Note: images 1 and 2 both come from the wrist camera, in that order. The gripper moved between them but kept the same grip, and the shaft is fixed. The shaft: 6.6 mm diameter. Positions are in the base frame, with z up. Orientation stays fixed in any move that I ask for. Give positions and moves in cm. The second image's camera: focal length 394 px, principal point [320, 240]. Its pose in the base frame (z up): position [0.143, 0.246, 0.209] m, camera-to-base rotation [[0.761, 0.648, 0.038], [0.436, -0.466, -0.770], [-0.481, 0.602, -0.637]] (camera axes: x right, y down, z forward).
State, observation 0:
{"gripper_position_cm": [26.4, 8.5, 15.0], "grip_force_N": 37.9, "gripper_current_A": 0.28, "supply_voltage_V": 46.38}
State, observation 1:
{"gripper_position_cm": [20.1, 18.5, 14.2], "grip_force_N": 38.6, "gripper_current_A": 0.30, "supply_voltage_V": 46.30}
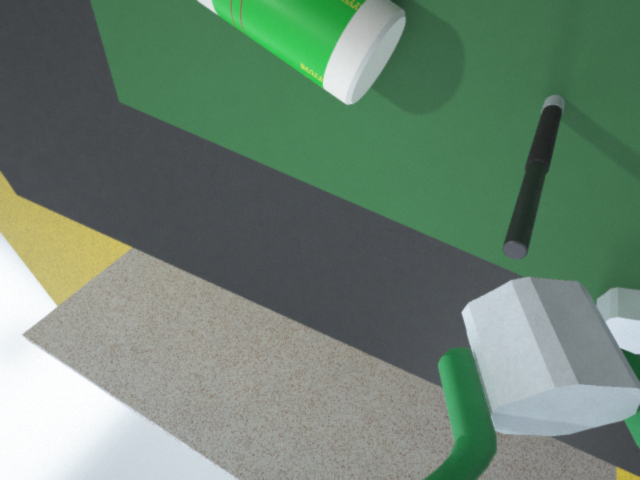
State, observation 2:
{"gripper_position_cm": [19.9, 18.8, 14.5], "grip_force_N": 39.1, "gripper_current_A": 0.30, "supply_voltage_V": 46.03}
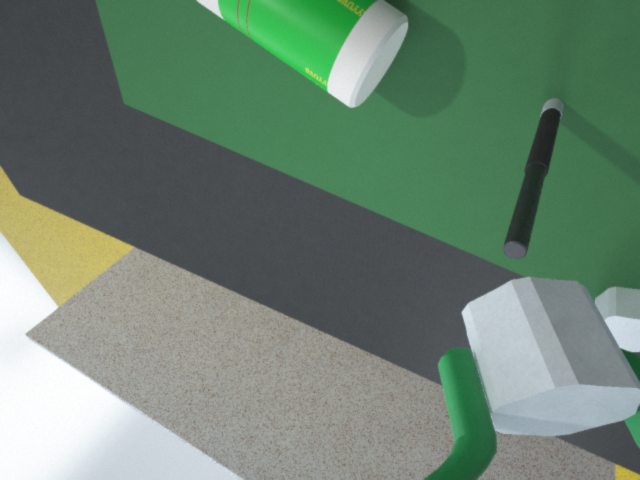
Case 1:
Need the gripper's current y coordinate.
18.8
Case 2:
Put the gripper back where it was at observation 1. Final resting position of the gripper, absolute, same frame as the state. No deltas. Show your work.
Now at [19.9, 18.8, 14.5]
Move by [0.2, -0.3, -0.3]
x: 19.9 + 0.2 = 20.1
y: 18.8 - 0.3 = 18.5
z: 14.5 - 0.3 = 14.2
So: [20.1, 18.5, 14.2]
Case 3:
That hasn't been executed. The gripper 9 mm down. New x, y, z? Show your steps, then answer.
Now at [19.9, 18.8, 14.5]
Move by [0.0, 0.0, -0.9]
x: 19.9 + 0.0 = 19.9
y: 18.8 + 0.0 = 18.8
z: 14.5 - 0.9 = 13.6
So: [19.9, 18.8, 13.6]
